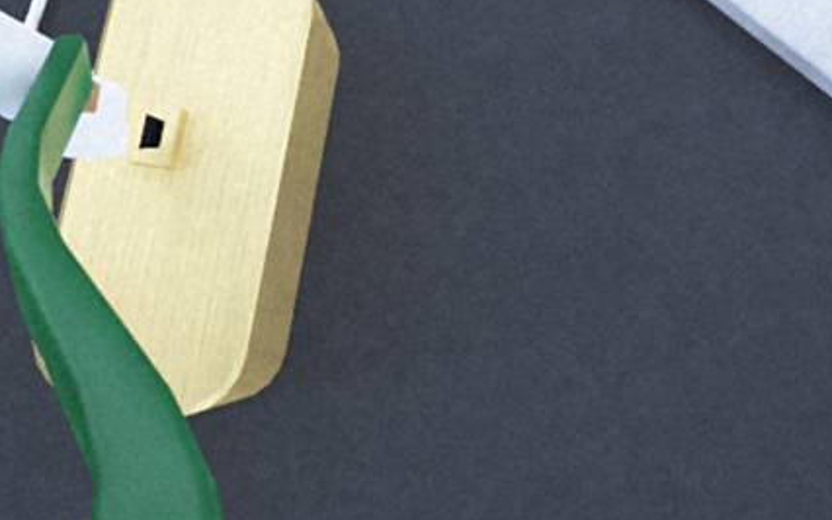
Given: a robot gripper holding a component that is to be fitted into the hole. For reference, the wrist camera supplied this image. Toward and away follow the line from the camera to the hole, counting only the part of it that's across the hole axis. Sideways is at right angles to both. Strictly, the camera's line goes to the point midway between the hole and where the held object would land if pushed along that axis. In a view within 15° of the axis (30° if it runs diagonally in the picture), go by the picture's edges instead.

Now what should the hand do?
Swing the component's back end 2° down in the image, pivoting on its tip. Roll it 4° clockwise, as seen from its back end. Move the component 3.1 mm up in the image. Then guide it straight in.
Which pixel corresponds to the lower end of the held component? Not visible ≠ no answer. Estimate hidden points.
(117, 140)
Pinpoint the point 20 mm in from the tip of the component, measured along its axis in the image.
(72, 109)
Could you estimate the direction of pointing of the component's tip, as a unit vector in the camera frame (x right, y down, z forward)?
[0.00, 0.31, 0.95]
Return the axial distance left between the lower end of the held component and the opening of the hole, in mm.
10.2
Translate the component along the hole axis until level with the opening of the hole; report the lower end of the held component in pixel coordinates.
(137, 150)
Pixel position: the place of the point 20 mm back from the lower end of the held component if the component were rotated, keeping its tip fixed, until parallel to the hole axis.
(71, 116)
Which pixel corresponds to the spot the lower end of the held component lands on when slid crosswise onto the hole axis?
(133, 121)
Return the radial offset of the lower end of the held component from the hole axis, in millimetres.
3.1
